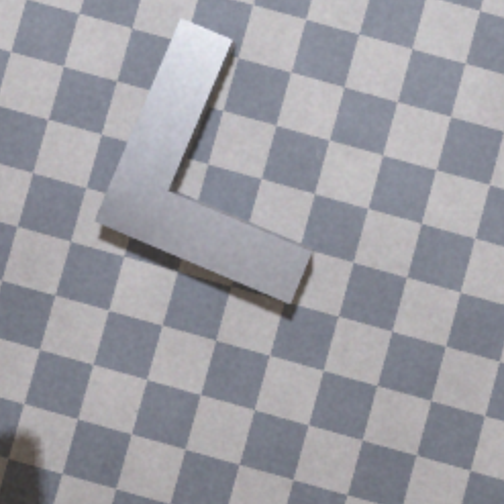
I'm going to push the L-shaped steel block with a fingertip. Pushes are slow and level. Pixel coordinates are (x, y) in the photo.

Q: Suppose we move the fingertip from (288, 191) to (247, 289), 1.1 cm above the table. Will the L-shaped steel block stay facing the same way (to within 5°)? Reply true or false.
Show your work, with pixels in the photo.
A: In the photo, it goes mostly down.
The center of mass is at (192, 178).
The push's line passes right of the center of mass.
Pushing down, right of the center of mass, turns it clockwise.
Answer: false
